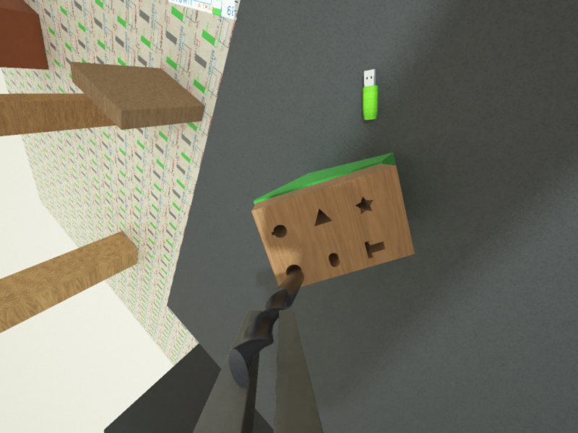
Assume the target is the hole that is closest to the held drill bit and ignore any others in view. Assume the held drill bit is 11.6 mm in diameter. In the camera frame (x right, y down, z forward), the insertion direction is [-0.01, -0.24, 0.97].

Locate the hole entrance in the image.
(294, 271)
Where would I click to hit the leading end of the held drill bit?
(296, 277)
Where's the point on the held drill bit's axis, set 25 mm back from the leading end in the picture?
(291, 285)
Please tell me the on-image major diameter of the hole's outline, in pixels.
16 px
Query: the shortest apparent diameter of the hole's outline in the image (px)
14 px
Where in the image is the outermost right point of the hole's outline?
(301, 271)
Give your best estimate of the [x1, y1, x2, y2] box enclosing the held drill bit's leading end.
[290, 270, 302, 283]
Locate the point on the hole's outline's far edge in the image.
(294, 278)
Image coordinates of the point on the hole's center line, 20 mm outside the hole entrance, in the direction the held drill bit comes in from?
(294, 285)
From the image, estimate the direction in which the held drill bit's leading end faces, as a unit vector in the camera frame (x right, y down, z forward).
[0.17, 0.01, 0.98]
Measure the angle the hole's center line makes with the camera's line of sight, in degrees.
26.5°
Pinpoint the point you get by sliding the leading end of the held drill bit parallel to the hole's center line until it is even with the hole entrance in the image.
(296, 274)
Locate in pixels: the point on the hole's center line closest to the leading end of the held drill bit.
(294, 273)
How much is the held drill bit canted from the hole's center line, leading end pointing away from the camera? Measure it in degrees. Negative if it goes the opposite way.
+15.3
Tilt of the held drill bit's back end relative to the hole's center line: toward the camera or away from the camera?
toward
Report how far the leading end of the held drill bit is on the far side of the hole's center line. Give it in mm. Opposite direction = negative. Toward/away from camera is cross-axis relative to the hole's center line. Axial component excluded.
+2.7
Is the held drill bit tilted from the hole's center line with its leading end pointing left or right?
right
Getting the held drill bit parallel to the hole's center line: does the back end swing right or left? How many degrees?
right, 9.5°
